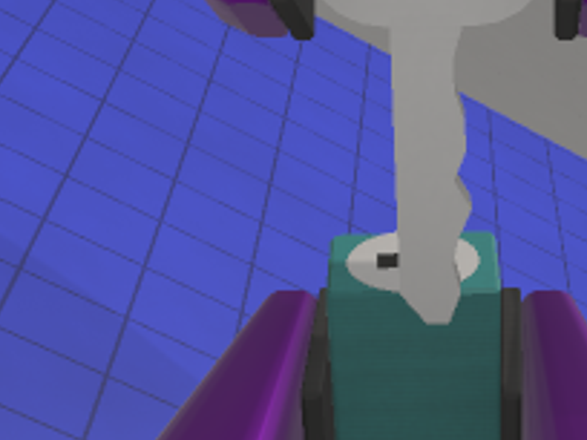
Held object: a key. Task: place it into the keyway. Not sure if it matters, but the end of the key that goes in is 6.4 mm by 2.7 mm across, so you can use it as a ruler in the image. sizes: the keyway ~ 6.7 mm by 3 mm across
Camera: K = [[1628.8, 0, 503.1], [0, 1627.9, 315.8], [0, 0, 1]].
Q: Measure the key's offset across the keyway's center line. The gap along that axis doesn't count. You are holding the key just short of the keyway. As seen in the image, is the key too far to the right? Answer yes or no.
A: Yes
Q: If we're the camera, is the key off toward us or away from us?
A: toward us
